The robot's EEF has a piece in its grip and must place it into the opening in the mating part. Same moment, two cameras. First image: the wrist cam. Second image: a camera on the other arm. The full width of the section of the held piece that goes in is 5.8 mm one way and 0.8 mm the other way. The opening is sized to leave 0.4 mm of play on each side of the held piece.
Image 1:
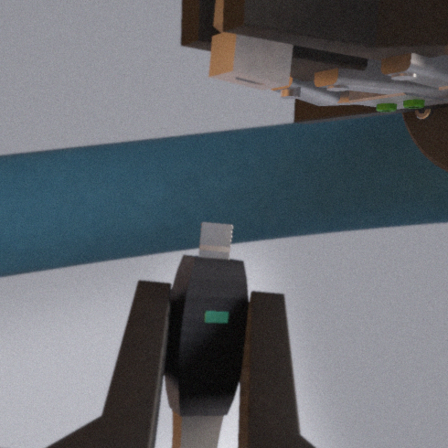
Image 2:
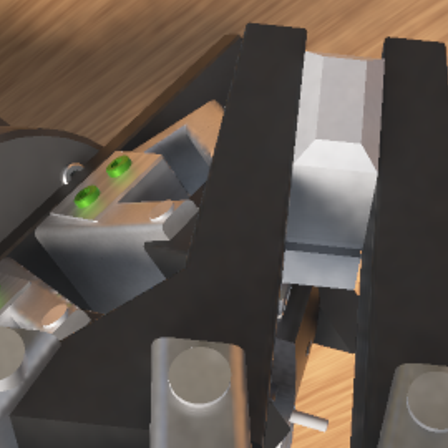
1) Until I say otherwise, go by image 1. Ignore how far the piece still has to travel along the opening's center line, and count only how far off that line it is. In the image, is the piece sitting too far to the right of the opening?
No
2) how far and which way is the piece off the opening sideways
3.1 mm left
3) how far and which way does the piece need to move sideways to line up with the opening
3.1 mm right
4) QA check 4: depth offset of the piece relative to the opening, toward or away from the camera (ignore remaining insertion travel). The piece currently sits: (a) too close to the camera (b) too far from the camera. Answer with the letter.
a
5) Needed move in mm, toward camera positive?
-6.4 mm
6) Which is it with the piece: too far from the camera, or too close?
Too close to the camera, 6.4 mm.
